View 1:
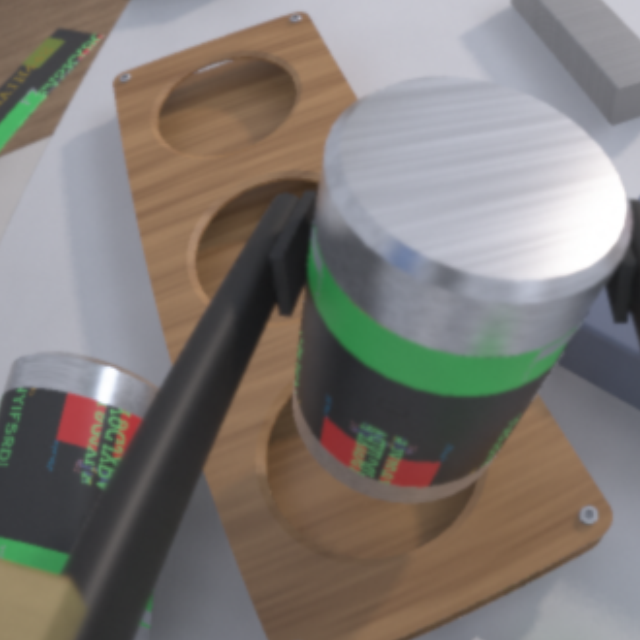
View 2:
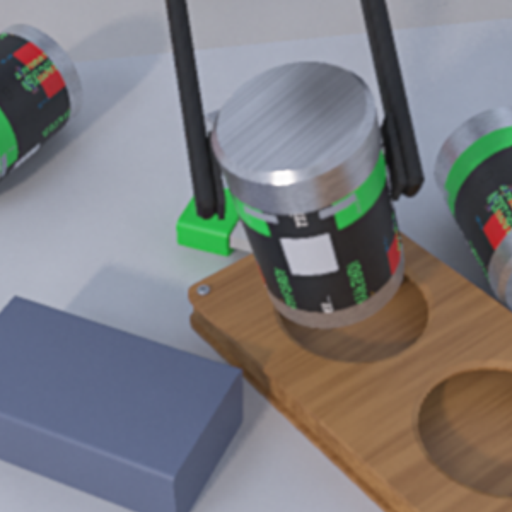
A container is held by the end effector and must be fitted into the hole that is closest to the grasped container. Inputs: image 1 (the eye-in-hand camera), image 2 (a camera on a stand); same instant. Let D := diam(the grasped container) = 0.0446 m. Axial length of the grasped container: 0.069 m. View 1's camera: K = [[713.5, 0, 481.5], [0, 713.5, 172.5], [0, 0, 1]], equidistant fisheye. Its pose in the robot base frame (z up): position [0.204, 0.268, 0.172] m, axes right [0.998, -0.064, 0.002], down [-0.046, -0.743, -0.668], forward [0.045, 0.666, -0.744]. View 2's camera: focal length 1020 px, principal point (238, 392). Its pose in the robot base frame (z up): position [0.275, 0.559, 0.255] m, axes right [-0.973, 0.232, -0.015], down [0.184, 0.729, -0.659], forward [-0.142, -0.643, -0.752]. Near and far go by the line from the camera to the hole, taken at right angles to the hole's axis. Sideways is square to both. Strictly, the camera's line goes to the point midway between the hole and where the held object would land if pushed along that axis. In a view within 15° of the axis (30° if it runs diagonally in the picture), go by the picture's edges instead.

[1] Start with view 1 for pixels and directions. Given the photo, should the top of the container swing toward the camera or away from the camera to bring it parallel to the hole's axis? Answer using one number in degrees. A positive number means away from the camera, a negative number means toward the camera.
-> -1
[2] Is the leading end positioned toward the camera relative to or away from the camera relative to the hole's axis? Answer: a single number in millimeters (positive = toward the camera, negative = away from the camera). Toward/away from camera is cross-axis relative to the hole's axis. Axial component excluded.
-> 0
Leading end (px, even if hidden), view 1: (398, 408)
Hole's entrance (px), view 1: (370, 451)
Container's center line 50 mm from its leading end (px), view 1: (454, 255)
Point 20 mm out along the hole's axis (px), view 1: (357, 419)
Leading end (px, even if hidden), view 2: (335, 274)
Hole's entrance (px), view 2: (353, 304)
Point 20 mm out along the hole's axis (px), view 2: (358, 259)
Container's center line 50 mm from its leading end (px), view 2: (304, 166)
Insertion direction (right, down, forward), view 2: [0.02, 0.66, 0.75]
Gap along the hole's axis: 18 mm
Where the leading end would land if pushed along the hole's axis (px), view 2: (332, 315)
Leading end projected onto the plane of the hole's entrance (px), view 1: (406, 438)
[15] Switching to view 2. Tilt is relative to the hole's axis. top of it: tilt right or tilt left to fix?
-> right
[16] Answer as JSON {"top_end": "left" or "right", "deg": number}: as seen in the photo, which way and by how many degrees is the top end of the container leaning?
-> {"top_end": "left", "deg": 12}
